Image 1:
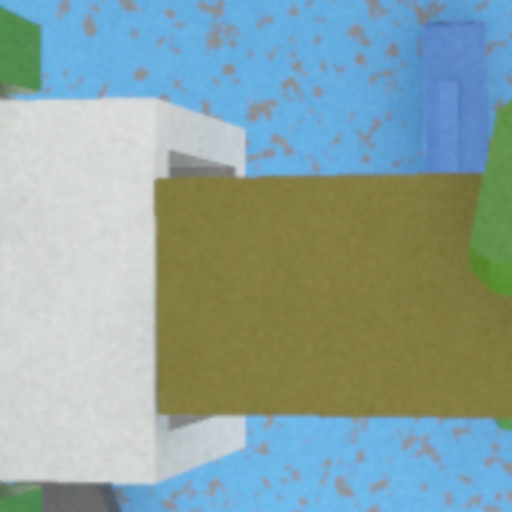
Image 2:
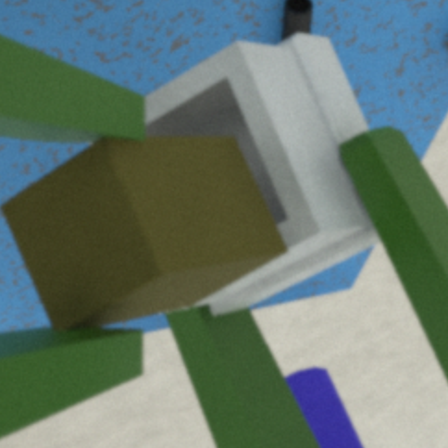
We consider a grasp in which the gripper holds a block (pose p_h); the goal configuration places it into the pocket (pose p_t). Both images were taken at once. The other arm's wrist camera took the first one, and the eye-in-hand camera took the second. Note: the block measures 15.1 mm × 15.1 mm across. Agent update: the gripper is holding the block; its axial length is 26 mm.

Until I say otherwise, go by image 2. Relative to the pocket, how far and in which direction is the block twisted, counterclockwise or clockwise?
It's twisted 2° counterclockwise.
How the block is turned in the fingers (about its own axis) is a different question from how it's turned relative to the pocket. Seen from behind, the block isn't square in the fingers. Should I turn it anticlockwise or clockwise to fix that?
clockwise
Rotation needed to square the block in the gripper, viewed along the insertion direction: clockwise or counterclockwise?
Clockwise
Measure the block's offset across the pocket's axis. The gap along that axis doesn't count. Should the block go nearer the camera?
No
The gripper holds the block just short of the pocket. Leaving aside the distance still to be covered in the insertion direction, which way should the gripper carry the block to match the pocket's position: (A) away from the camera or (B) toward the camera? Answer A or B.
A
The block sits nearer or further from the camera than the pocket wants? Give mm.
Nearer, 2 mm.
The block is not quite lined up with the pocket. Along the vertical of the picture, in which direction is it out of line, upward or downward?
Downward
